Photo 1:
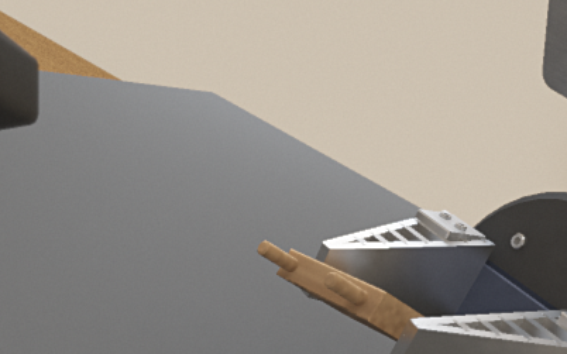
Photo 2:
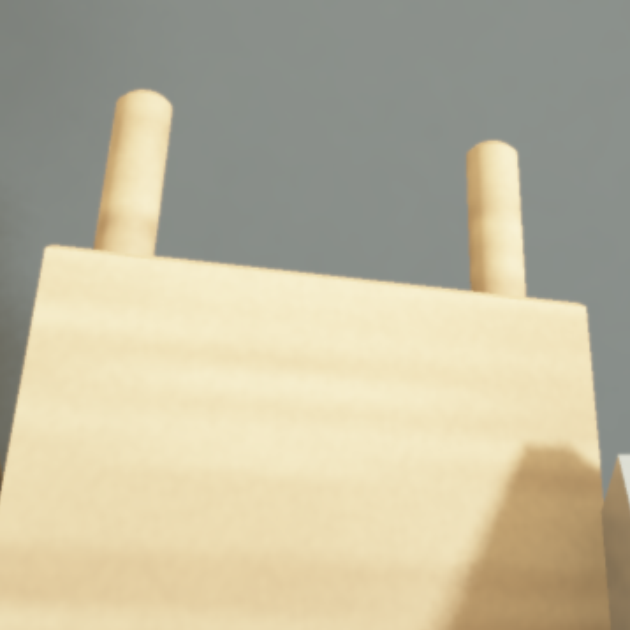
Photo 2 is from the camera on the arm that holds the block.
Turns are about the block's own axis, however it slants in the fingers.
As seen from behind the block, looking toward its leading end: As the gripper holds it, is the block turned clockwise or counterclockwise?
clockwise
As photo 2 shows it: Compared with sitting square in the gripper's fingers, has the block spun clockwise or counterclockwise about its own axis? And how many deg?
12.6° clockwise
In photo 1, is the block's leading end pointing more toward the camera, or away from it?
toward
